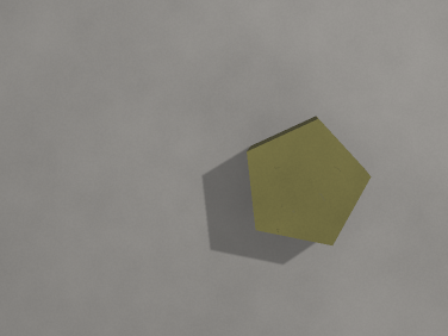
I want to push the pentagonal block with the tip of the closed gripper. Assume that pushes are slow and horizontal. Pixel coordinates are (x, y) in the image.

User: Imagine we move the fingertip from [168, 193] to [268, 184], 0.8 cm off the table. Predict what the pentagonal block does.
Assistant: It slides along with almost no turn.
